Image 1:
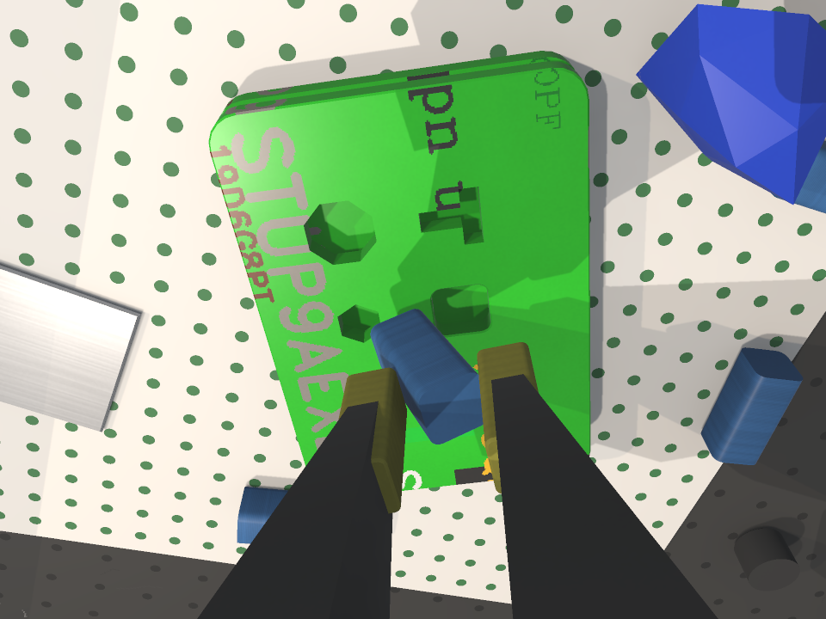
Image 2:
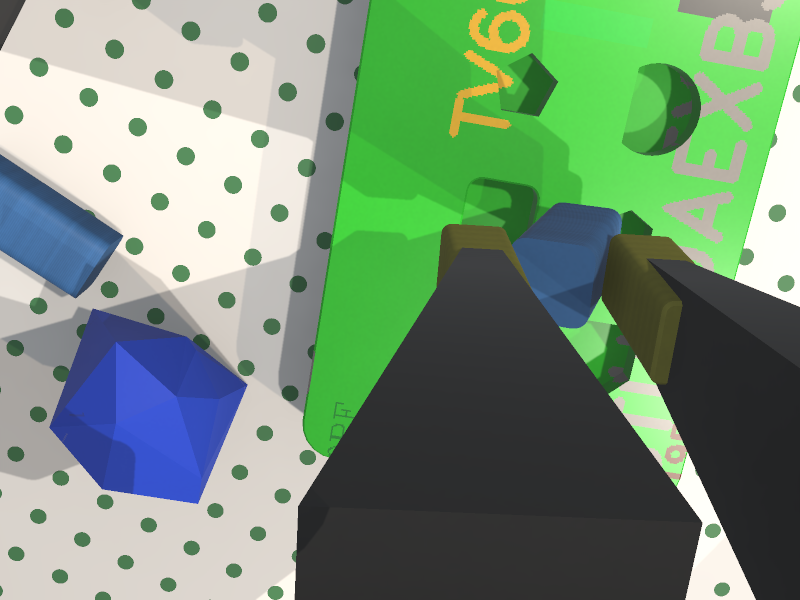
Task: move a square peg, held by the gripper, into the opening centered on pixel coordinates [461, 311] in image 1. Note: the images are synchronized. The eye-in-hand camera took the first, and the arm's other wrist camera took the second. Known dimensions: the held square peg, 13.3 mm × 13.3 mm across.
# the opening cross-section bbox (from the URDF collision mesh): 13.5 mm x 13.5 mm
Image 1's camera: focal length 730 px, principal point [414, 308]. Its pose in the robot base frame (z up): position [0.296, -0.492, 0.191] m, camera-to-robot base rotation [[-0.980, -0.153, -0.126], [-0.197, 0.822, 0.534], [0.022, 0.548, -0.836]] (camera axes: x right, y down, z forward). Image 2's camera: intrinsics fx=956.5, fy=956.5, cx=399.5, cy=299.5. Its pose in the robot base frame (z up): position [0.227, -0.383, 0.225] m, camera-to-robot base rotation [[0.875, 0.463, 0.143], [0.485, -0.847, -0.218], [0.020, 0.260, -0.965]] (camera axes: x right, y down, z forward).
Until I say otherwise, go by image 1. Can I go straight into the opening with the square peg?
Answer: No. Tilt the square peg's rear end 20° left and 6° farther from the camera, pivoting on its tip. Twist it 6° clockwise, as seen from its rear end. Move the square peg 15 mm right and 1 mm closer to the camera. Then push it straight in.

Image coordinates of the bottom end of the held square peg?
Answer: [402, 340]

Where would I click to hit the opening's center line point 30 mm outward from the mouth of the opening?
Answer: [472, 391]

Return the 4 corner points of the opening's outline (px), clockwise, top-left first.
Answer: [430, 291], [487, 284], [491, 330], [437, 337]

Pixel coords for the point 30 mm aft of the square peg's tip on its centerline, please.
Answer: [453, 407]

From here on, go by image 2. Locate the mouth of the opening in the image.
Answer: [498, 217]

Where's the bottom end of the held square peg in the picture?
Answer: [582, 240]

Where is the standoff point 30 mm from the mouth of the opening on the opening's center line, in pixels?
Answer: [520, 250]

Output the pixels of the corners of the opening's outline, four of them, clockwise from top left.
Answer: [470, 176], [540, 188], [525, 257], [457, 245]

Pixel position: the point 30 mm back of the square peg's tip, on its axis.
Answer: [550, 282]

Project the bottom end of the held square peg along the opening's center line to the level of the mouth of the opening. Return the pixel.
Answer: [572, 231]

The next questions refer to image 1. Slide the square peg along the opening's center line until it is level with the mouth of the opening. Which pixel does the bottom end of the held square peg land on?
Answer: [401, 318]

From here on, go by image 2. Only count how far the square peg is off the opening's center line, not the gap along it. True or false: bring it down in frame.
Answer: False

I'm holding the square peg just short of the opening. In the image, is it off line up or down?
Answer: down
